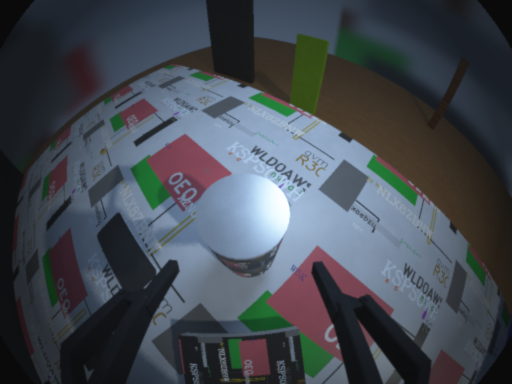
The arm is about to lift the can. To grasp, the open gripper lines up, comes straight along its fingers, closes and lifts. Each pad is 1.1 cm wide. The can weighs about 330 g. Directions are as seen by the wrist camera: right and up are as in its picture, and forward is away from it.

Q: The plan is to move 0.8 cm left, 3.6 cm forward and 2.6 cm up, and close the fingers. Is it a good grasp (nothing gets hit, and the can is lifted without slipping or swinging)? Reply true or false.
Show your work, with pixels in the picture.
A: Open fingertips: (183, 224) and (293, 225)
Their height above the table: 8.4 cm
Way in: clear.
The fingers overlap it by 5.3 cm from their tips.
Width at the pads: 6.5 cm
Once gripped, the pads press on it head-on.
Weight: about 330 g
Center of mass: (246, 238)
The pads can hold that.
Answer: true
